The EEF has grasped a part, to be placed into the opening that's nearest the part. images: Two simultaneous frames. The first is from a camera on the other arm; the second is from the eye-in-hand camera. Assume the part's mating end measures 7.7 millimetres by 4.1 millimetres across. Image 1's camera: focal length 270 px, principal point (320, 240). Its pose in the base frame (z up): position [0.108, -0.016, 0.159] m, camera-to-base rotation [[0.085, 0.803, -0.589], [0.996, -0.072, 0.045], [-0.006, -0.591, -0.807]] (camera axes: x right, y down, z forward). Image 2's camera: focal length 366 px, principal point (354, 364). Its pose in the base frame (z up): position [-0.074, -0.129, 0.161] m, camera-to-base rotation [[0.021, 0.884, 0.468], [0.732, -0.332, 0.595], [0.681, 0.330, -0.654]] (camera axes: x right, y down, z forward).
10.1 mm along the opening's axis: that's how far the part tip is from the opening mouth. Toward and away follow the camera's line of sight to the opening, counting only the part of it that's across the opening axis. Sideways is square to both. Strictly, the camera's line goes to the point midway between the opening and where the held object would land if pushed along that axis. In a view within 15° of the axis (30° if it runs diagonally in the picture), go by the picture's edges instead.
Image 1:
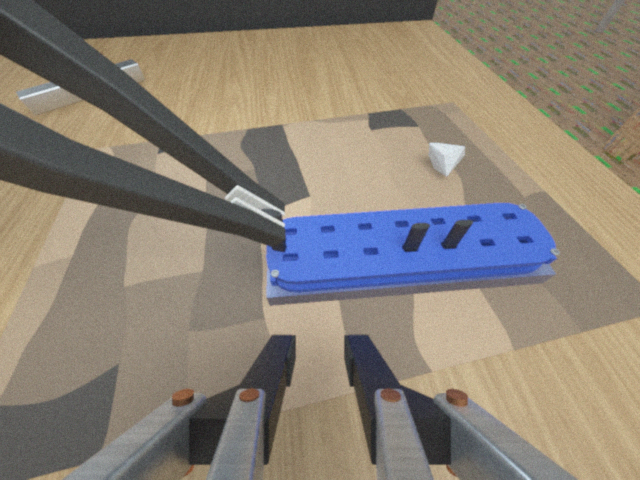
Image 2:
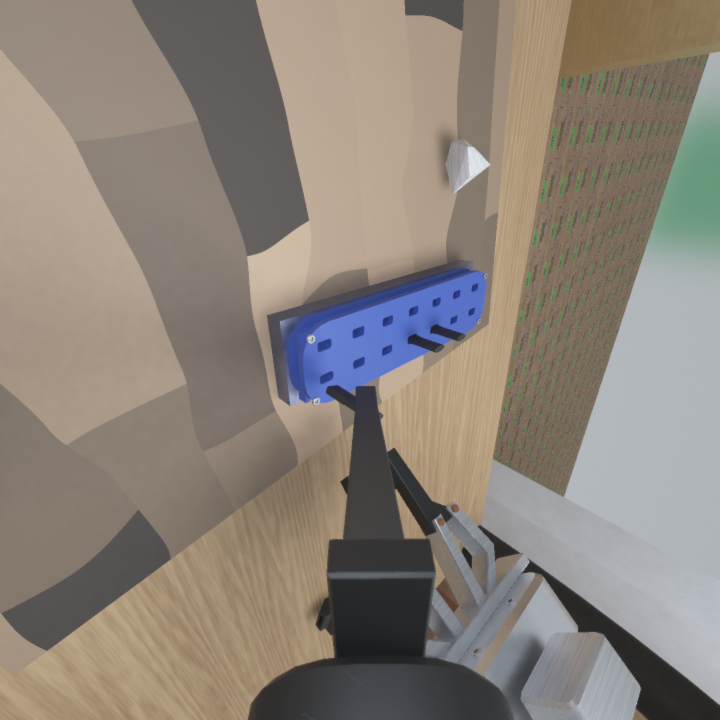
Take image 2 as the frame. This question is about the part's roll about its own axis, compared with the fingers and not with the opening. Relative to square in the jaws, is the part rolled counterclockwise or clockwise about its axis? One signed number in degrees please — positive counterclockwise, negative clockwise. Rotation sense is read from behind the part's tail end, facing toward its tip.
-18
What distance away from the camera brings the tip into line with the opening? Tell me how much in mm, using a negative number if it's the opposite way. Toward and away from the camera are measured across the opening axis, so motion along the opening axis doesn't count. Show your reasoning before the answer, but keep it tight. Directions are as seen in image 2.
Image 2: tip at (331, 389), opening at (326, 377)
Image 1: tip at (279, 248), opening at (290, 257)
Let g be the gap along the axis, d the offset away from image 2's camera, and s the offset downward in image 2
s ≈ 3.9 mm
In image 2 it looks 4.9 mm out along the axis: 0.72 g + 0.69 d - 0.01 s = 4.9
In image 1 it looks 5.7 mm out along the axis: 0.55 g - 0.65 d - 0.52 s = 5.7
Solving: g = 10.1 mm, d = -3.4 mm
=> 3.4
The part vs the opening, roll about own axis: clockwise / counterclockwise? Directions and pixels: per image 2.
Clockwise
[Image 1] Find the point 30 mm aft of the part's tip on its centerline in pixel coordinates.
(271, 214)
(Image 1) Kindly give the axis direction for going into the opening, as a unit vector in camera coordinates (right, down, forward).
[0.01, 0.59, 0.81]
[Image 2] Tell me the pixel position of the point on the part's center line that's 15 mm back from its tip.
(351, 402)
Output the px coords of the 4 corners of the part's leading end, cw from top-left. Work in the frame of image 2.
(326, 386), (338, 384), (336, 391), (325, 393)
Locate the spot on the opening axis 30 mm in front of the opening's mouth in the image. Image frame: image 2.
(366, 399)
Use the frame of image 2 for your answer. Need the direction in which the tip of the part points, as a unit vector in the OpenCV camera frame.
[-0.68, -0.37, 0.63]
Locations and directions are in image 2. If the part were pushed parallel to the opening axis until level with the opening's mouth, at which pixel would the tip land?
(319, 381)
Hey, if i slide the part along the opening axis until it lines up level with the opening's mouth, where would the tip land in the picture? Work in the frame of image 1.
(281, 258)
